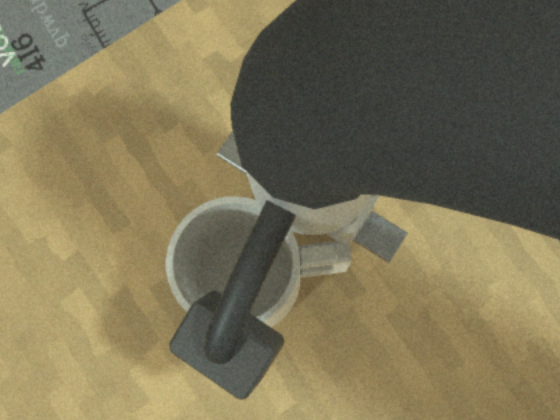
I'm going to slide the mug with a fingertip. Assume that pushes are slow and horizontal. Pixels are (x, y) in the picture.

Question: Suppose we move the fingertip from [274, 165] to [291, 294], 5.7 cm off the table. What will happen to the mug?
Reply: It slides, and turns clockwise by about 40° (seen from above).
